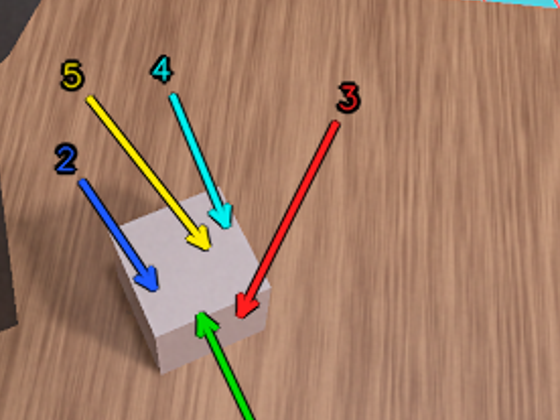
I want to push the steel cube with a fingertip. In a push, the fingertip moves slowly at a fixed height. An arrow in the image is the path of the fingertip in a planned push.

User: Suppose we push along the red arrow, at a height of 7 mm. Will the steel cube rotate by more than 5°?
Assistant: Yes.
